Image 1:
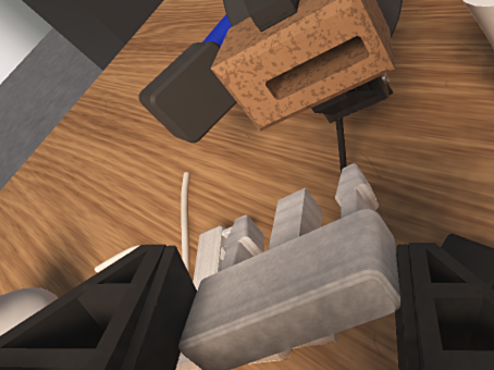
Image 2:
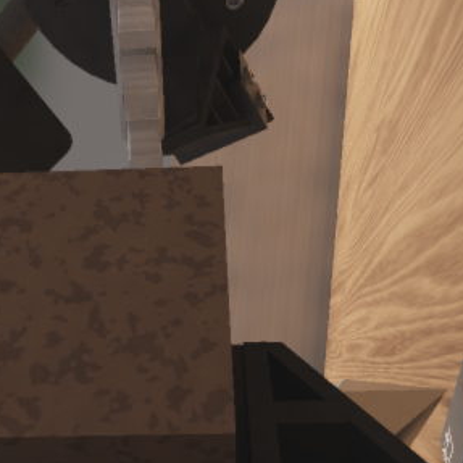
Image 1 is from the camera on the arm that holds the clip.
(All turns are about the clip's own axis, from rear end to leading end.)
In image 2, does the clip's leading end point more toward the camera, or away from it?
Toward
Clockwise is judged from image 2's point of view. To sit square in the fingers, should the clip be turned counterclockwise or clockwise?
Counterclockwise
